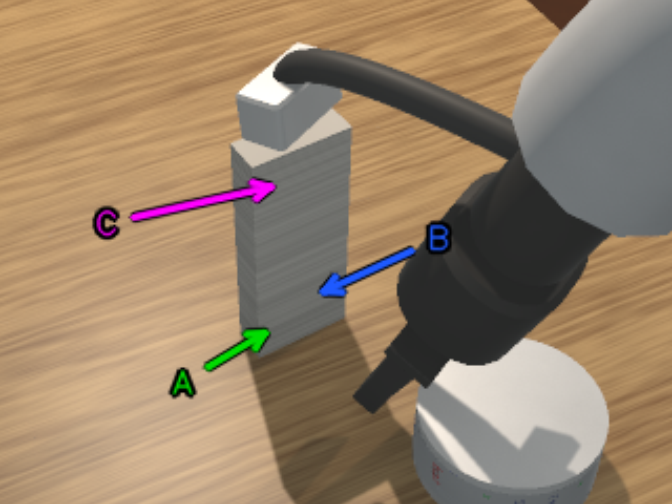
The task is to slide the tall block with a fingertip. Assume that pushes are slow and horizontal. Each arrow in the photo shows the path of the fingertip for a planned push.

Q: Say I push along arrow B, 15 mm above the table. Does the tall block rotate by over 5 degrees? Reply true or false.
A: false

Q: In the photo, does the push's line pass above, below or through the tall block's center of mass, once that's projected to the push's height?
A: Through it

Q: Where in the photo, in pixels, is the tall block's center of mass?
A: (292, 237)

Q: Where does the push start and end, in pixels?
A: From (411, 250) to (323, 291)
